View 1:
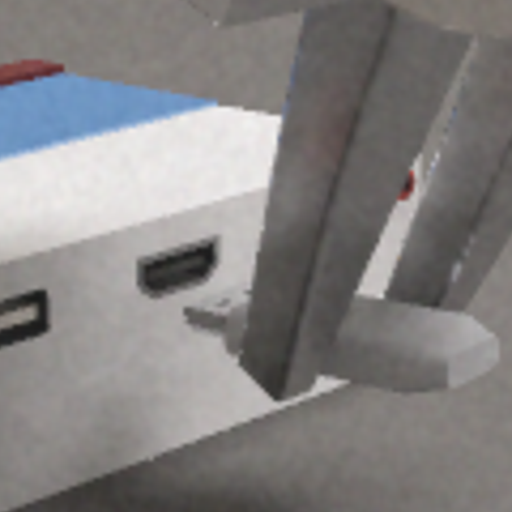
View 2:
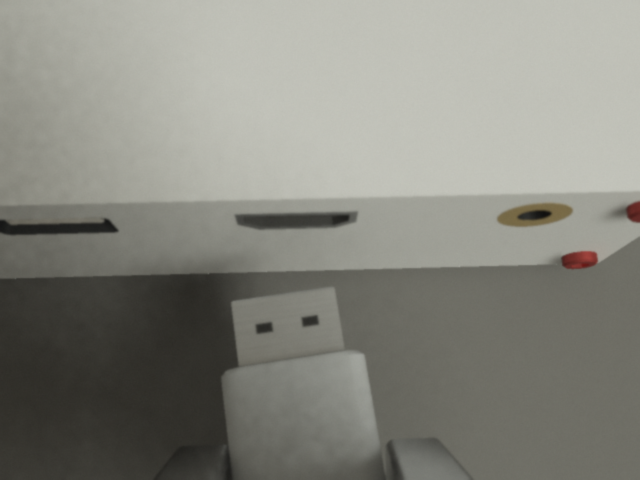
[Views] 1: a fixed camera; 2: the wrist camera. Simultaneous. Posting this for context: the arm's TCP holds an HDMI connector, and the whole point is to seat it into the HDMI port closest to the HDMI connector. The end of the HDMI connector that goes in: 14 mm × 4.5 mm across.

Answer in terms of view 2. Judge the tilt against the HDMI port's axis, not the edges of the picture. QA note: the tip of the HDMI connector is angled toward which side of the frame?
Left

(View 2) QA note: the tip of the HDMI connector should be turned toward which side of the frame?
Right

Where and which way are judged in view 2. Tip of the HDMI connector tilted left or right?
Left

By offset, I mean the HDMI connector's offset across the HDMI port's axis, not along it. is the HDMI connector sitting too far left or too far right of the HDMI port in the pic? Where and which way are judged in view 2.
too far left

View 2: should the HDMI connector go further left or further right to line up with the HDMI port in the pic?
further right

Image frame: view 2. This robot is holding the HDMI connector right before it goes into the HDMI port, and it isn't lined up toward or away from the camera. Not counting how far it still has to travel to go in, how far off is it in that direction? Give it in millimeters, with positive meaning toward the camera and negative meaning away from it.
-3.6 mm
